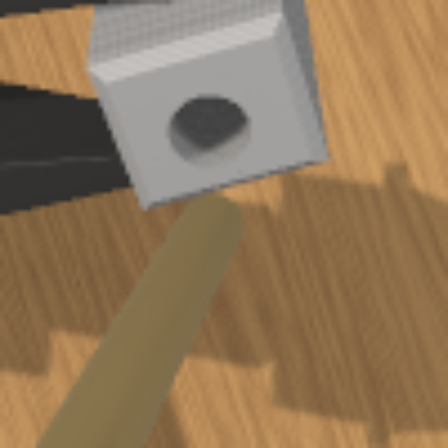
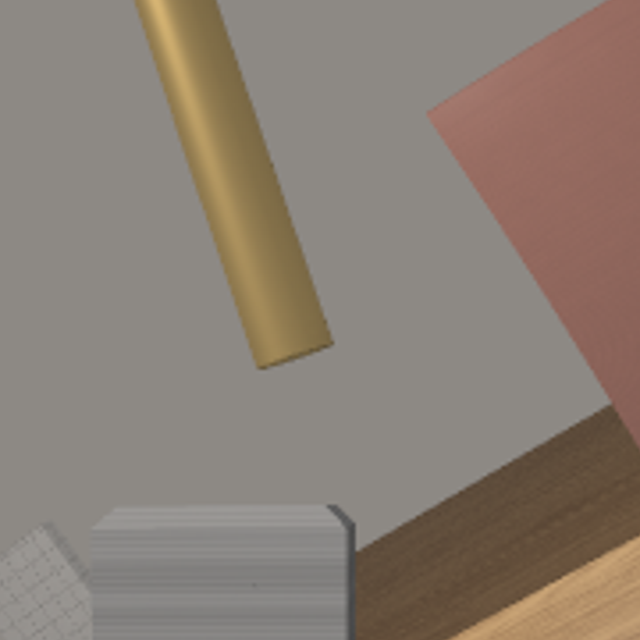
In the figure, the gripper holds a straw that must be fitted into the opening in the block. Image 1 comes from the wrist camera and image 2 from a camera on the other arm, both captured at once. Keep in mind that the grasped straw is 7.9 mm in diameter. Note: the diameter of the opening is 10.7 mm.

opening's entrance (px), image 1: (209, 132)
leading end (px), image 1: (212, 224)
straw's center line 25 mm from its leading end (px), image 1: (176, 289)
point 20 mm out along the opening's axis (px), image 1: (211, 215)
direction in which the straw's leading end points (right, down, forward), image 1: [0.12, -0.39, 0.91]
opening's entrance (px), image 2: (249, 505)
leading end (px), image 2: (295, 356)
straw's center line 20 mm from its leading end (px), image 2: (231, 168)
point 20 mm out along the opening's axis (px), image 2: (249, 303)
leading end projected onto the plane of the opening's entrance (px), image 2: (295, 504)
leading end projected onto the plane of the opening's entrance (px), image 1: (211, 164)
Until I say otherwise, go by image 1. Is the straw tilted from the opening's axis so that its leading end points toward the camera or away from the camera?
away
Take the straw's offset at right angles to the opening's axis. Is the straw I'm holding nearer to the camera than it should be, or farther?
It's farther than it should be.
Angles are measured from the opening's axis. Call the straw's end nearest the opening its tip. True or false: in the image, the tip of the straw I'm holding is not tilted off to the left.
True
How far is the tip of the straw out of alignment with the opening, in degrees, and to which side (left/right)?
9 degrees, right
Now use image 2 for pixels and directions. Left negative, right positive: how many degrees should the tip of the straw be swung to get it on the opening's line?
-19°
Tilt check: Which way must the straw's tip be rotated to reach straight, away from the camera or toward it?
The tip must be rotated 3° toward the camera.
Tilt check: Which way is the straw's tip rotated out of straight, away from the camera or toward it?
The tip is rotated 3° away from the camera.
